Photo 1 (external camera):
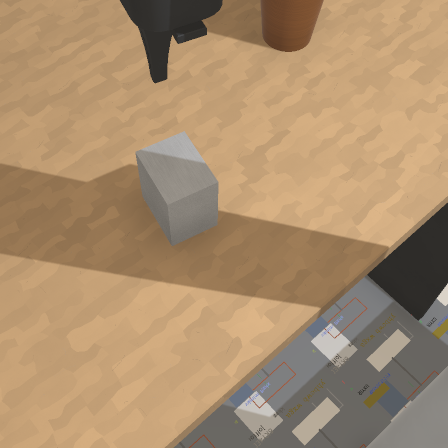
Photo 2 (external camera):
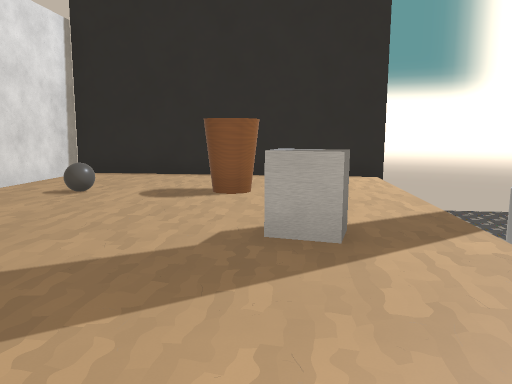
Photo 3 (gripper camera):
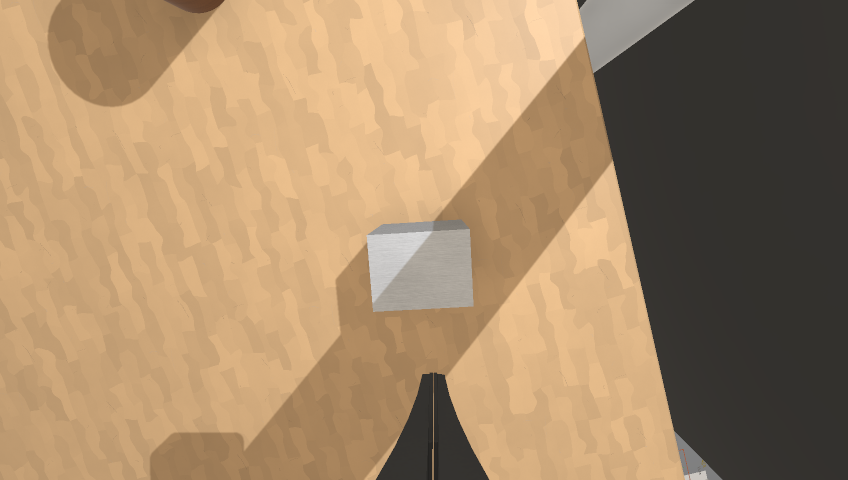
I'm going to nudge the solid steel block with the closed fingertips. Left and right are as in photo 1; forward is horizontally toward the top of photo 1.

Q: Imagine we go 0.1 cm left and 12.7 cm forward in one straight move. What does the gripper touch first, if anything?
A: Nothing
